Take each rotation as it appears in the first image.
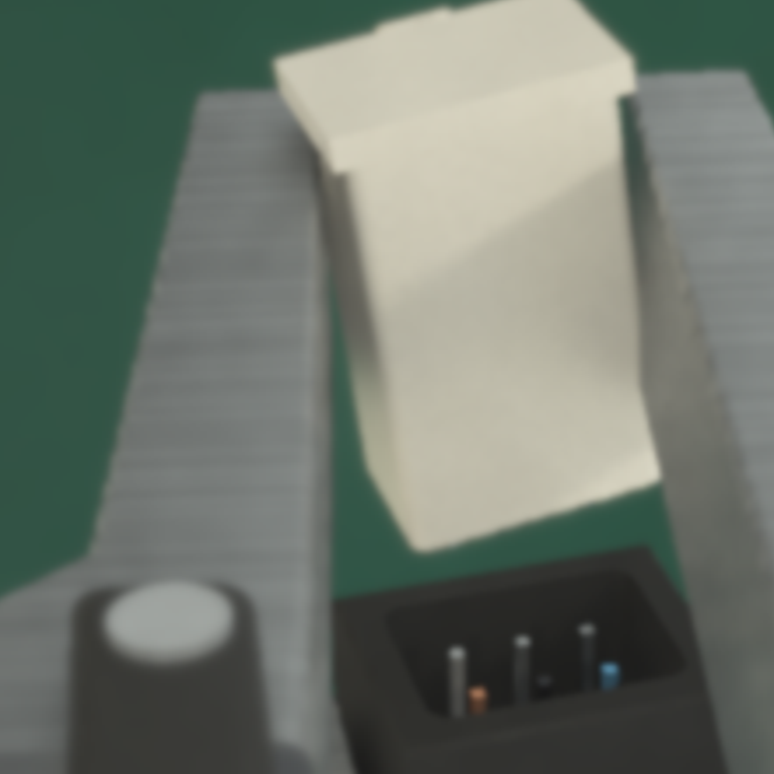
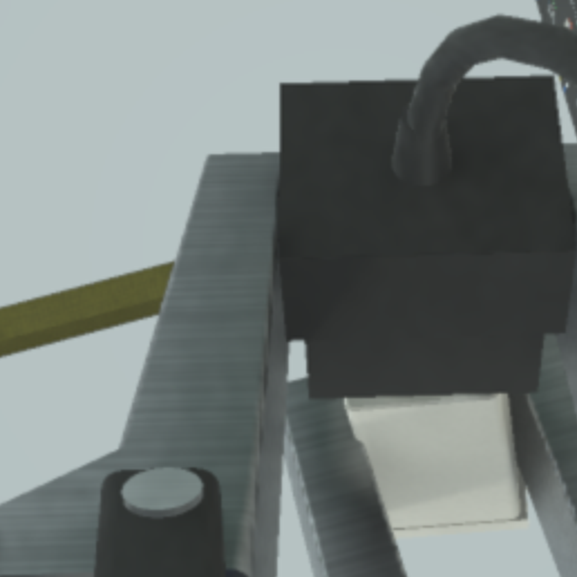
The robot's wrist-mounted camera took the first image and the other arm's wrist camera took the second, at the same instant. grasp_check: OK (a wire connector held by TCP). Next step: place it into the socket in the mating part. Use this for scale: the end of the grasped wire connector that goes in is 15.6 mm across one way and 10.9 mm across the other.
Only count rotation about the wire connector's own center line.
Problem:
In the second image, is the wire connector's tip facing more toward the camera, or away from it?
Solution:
Toward
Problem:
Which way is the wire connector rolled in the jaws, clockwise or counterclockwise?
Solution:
Counterclockwise
